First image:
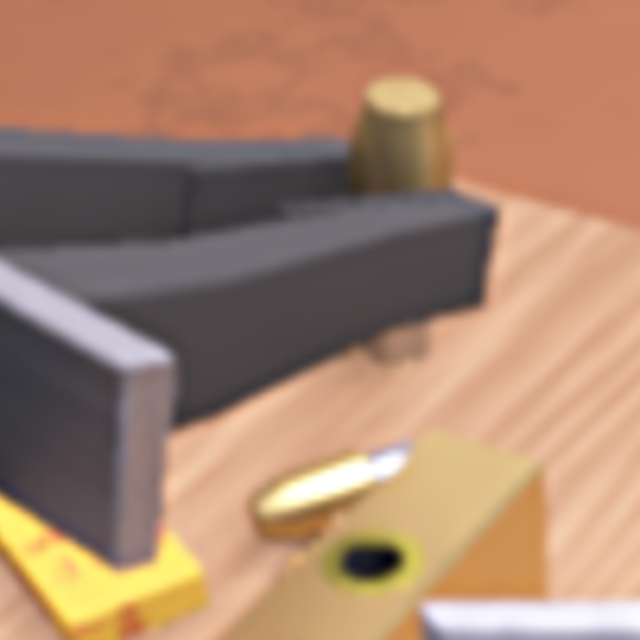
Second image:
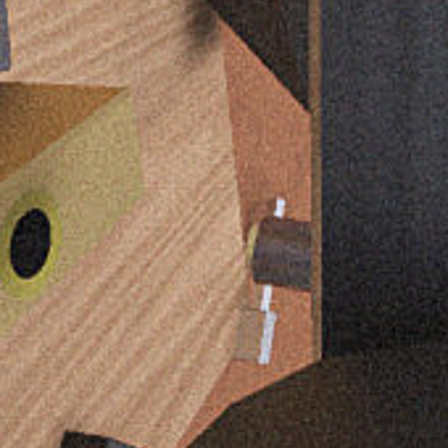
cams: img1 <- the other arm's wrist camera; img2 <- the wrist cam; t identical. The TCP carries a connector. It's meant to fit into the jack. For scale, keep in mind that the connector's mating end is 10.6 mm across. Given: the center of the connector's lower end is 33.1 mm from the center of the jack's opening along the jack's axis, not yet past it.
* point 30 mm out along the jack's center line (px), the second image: (211, 261)
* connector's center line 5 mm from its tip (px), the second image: (284, 252)
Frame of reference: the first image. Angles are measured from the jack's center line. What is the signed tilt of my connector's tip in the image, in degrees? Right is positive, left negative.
-6°
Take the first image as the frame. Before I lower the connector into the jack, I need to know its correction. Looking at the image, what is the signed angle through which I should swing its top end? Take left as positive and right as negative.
6°
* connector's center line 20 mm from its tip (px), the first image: (399, 229)
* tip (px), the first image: (395, 354)
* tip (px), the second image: (252, 247)
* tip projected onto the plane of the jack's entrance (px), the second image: (62, 229)
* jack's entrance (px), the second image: (31, 243)
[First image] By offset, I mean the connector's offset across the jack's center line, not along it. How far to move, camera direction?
5.2 mm toward the camera.
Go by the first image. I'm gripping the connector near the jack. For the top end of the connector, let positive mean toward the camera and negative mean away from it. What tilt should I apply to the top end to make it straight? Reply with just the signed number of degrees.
-2
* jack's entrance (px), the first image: (371, 561)
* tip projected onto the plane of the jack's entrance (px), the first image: (411, 537)
